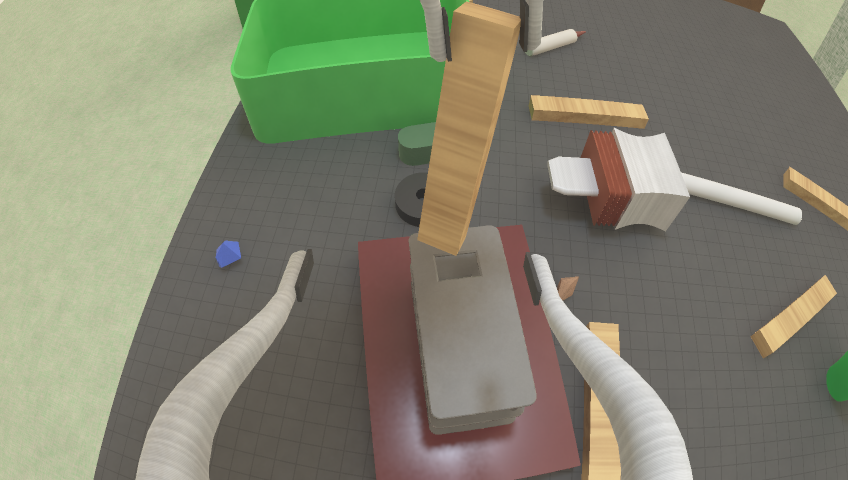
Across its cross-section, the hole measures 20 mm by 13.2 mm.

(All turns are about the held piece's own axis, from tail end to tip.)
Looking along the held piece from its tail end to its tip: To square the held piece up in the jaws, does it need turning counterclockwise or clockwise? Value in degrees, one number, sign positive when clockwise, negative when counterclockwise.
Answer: -30
